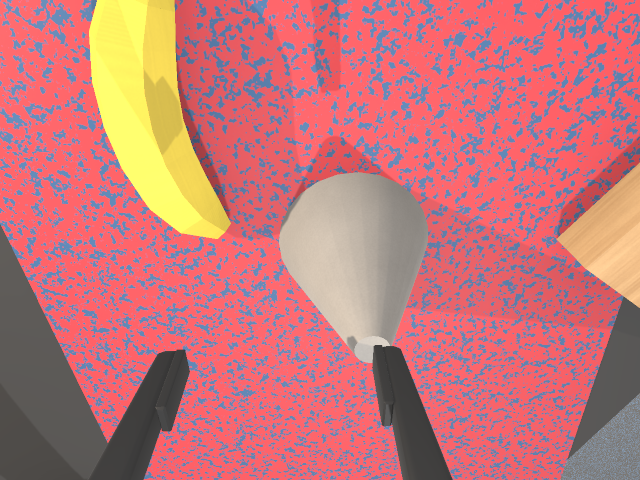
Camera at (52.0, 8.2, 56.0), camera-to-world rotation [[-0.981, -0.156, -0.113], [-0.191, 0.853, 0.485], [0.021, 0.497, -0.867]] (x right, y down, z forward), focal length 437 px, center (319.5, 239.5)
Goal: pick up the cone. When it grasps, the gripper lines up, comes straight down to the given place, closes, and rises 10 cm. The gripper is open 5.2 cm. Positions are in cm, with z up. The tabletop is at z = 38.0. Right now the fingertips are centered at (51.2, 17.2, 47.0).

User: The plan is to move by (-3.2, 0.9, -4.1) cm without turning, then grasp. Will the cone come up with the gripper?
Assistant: Yes.

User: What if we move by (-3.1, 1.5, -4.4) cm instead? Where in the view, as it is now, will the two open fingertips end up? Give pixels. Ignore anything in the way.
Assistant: (294, 314) and (425, 311)

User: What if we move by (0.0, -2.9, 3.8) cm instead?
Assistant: (143, 397) and (441, 390)
